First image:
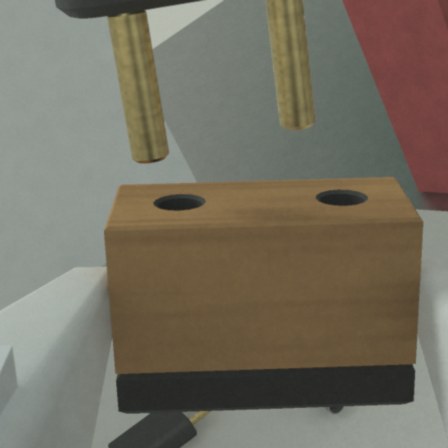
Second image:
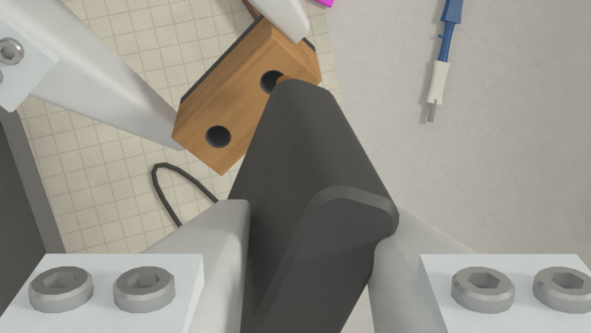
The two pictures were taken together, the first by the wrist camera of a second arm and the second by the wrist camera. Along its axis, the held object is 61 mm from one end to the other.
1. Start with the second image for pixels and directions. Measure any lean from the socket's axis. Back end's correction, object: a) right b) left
b

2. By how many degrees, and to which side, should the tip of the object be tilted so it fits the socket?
6° to the right

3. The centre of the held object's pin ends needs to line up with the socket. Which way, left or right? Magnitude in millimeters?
5 mm left

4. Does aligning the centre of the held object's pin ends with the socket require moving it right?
no

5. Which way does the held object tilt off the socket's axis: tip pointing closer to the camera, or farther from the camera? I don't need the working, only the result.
farther

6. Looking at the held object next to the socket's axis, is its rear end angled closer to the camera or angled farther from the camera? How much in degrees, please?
3 degrees closer

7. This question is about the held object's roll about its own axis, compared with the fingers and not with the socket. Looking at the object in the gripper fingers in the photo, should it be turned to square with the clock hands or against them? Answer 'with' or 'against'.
against

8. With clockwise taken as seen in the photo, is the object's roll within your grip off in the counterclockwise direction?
No

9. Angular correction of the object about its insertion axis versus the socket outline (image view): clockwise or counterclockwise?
clockwise

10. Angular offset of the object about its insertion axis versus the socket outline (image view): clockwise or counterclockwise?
counterclockwise
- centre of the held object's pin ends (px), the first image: (226, 142)
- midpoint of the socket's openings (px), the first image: (260, 199)
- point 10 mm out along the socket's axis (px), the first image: (259, 116)
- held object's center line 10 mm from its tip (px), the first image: (215, 58)
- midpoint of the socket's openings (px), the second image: (245, 110)
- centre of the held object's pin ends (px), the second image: (269, 121)
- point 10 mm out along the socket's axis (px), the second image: (244, 130)
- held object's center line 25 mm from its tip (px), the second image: (284, 173)
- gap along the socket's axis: 6 mm
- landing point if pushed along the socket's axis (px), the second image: (268, 110)
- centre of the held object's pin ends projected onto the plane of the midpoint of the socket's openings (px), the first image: (228, 190)

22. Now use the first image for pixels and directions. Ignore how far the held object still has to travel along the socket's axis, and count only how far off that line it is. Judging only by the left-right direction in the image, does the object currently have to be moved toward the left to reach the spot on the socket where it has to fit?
No

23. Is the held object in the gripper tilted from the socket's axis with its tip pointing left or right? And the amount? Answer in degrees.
6 degrees right

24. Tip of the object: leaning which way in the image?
Right
